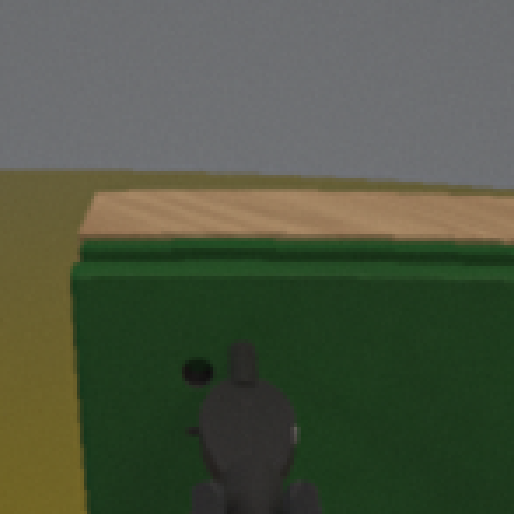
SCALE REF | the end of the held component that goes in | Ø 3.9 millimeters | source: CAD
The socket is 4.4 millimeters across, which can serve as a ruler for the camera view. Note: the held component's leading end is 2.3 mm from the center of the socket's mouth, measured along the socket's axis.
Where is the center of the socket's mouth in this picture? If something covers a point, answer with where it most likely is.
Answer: (198, 372)

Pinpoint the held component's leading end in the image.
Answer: (242, 352)

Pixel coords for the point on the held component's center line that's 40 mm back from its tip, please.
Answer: (252, 501)

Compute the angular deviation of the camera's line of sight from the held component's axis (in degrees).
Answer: 23 degrees

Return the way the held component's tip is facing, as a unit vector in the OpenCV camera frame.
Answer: [-0.01, -0.48, 0.88]

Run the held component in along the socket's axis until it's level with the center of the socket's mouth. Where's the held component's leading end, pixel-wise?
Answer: (241, 346)

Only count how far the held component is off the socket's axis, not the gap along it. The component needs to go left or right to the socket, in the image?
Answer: Left

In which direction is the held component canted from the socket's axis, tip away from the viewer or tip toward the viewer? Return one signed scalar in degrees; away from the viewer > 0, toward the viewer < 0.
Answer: +1

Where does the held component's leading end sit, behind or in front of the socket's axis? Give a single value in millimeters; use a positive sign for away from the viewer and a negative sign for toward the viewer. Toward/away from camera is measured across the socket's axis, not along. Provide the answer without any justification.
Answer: -4.2

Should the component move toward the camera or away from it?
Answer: away
